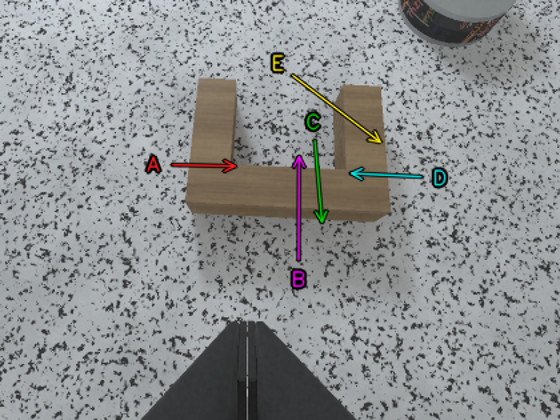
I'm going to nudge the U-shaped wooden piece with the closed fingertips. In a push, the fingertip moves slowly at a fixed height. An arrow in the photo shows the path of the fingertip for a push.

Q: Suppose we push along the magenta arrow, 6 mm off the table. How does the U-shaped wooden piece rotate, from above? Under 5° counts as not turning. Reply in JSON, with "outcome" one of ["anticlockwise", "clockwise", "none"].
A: {"outcome": "anticlockwise"}
